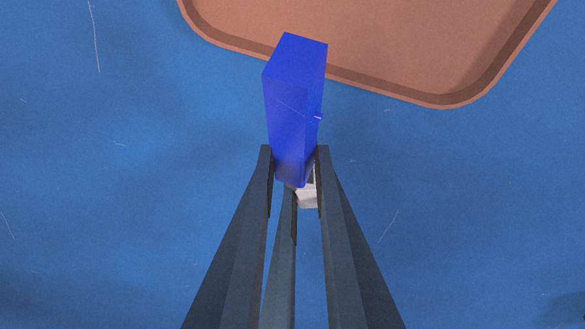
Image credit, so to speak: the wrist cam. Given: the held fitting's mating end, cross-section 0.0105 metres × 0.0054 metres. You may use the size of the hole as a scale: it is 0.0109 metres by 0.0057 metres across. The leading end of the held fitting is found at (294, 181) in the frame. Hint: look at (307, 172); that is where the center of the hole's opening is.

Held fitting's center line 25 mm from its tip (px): (294, 154)
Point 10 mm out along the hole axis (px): (304, 164)
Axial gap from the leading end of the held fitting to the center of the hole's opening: 5.6 mm
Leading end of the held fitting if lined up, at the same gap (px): (305, 168)
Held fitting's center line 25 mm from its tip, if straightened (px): (284, 158)

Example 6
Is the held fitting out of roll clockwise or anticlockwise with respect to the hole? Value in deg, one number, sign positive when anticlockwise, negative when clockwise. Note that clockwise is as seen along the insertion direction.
-21

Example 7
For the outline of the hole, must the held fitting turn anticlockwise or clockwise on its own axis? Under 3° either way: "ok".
Anticlockwise

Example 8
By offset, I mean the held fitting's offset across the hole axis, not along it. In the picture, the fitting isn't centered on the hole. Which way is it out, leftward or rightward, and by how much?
Leftward, 6.7 mm

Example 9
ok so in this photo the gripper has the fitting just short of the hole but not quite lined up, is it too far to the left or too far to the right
too far to the left

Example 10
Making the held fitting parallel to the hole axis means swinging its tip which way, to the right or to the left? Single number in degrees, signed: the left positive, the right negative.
-10

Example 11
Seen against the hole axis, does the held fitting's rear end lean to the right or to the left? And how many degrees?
Right, 10°

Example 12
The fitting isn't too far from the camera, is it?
No, it isn't.
